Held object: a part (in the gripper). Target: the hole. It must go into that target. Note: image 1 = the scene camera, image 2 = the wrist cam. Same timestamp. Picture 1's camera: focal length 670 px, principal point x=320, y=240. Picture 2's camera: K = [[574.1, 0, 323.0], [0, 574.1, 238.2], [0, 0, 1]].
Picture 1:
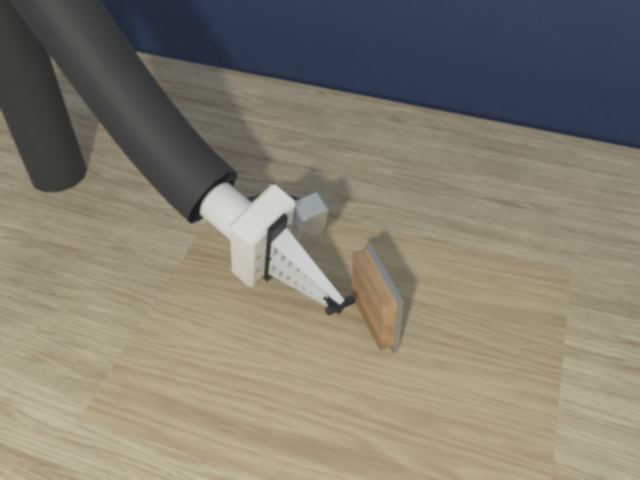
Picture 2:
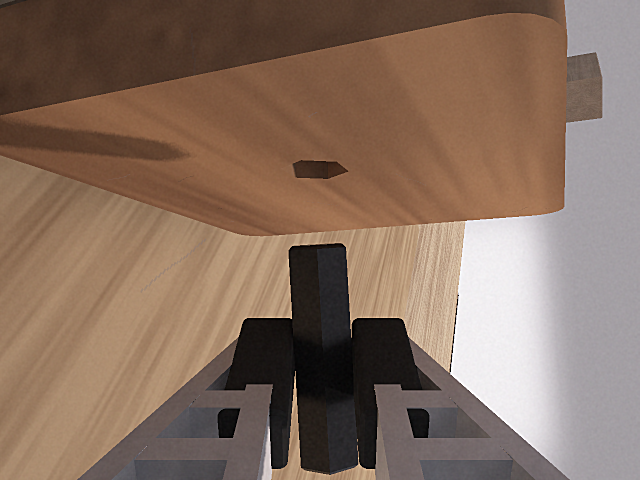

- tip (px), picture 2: x=317, y=244
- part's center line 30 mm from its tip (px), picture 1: x=326, y=311
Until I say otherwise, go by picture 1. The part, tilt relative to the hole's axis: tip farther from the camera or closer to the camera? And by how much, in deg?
farther, 6°
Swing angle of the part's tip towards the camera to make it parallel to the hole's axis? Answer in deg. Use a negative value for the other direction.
6
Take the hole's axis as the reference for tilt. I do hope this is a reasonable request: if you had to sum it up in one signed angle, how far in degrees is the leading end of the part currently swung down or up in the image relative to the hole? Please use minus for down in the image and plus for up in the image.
+9°
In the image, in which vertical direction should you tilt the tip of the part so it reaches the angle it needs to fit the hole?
Down
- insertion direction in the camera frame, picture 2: [0.00, -0.98, 0.18]
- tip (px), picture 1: x=353, y=298
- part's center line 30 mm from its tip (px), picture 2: x=329, y=458
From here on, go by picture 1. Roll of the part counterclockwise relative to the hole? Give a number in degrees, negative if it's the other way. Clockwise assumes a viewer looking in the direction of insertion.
-22
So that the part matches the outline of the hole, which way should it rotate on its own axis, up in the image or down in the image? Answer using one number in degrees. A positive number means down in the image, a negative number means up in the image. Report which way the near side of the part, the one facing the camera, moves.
-22
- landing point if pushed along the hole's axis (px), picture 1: x=364, y=295
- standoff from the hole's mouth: 11 mm
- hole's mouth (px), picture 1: x=364, y=295
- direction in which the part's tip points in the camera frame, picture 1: [0.86, -0.38, 0.33]
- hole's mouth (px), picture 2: x=315, y=170
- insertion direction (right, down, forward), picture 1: [0.94, -0.25, 0.22]
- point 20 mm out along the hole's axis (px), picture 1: x=344, y=301
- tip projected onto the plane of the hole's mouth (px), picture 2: x=317, y=170
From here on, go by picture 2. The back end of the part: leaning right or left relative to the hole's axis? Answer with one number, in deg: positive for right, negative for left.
3
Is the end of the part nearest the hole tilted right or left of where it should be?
left
